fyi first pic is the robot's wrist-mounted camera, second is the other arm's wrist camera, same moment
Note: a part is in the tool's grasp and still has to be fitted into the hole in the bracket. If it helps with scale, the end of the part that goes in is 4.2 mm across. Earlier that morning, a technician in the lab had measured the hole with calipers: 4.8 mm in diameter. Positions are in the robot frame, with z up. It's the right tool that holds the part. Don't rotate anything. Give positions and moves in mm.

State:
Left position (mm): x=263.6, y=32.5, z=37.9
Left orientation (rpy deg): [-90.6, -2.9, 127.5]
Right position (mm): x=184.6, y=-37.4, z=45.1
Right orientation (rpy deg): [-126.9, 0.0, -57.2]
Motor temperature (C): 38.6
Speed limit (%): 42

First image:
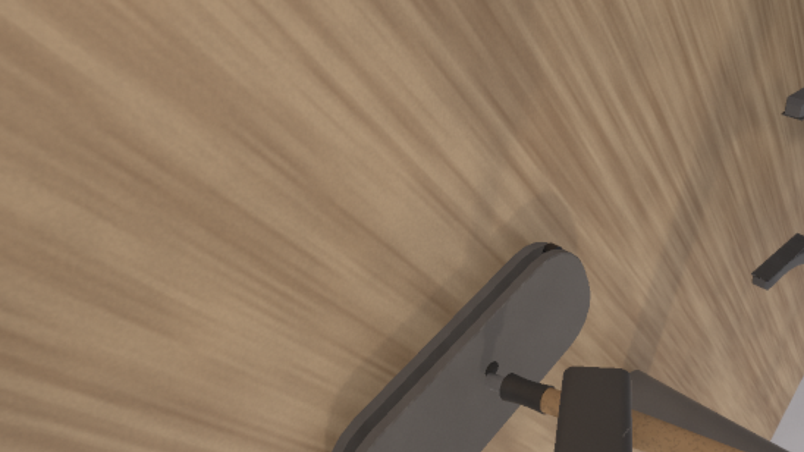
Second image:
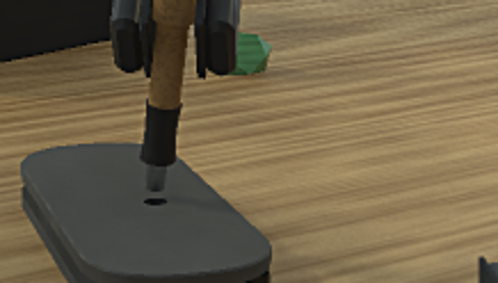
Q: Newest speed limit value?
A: 42%
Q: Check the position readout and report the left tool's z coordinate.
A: 37.9
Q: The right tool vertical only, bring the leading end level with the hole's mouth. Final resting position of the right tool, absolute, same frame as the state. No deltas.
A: x=184.6, y=-37.4, z=43.1
